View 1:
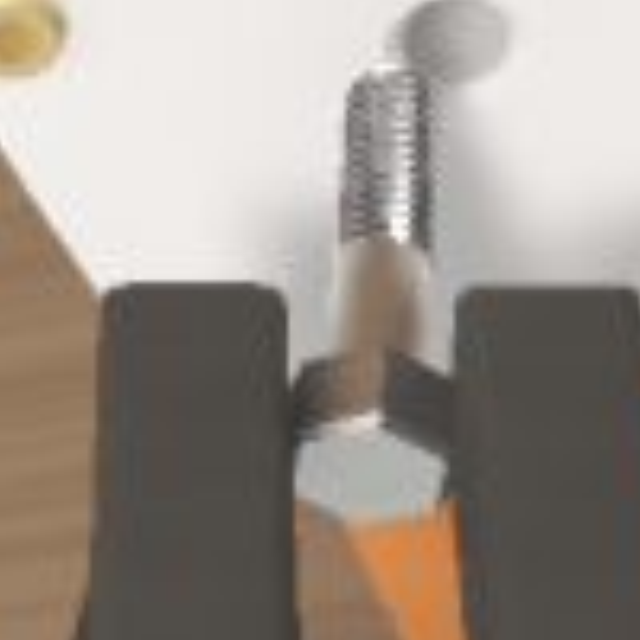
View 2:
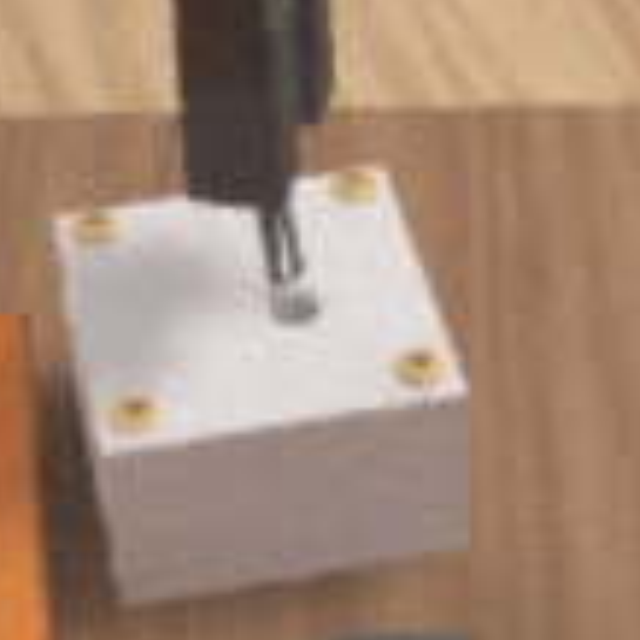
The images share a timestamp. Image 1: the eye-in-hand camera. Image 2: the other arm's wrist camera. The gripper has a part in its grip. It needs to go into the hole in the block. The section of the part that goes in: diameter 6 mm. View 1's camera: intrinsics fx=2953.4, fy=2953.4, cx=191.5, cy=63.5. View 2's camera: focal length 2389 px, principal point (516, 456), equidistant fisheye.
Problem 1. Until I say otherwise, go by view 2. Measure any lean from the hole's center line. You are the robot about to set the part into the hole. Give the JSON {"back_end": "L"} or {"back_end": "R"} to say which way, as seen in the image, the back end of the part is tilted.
{"back_end": "L"}
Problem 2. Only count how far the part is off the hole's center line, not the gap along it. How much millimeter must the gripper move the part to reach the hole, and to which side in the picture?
1 mm to the right
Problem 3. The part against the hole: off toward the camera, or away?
away
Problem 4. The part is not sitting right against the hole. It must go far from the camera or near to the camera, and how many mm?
Near to the camera, by 4 mm.
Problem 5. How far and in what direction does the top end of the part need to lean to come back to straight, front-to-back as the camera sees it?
8° toward the camera
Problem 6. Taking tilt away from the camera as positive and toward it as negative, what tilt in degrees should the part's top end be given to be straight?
-8°
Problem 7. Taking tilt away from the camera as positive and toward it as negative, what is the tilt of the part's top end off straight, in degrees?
+8°
